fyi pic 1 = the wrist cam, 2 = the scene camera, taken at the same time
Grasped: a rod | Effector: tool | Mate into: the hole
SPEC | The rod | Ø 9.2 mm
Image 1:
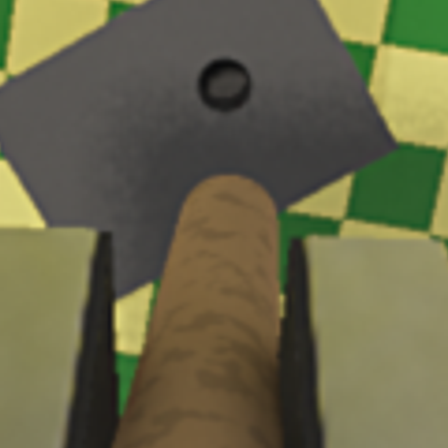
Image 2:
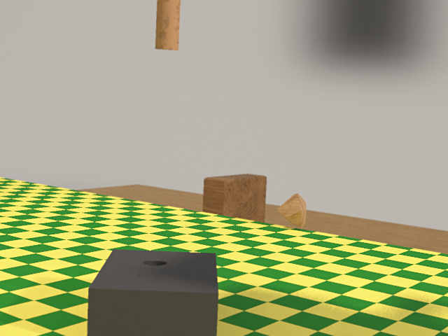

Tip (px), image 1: [228, 222]
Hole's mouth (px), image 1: [224, 85]
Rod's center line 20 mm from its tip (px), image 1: [218, 299]
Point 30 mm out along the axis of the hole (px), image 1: [227, 109]
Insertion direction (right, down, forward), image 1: [0.02, -0.18, 0.98]
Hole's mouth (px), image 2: [154, 262]
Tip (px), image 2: [166, 49]
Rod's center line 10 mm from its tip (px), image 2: [167, 23]
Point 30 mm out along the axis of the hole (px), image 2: [157, 189]
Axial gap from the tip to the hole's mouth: 8.6 cm
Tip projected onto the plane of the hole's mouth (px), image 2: [158, 263]
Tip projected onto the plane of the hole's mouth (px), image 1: [219, 99]
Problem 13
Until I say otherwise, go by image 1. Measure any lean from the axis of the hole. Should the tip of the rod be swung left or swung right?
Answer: It should be swung left.
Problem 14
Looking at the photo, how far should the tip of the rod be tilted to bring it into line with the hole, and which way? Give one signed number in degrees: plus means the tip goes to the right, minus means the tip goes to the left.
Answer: -3°
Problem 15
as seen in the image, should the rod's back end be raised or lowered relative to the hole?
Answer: it should be raised.
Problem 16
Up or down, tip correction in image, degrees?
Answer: Down 2°
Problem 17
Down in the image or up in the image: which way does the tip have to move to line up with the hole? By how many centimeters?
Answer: 0.3 cm up
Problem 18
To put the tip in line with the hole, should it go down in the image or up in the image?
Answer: Up
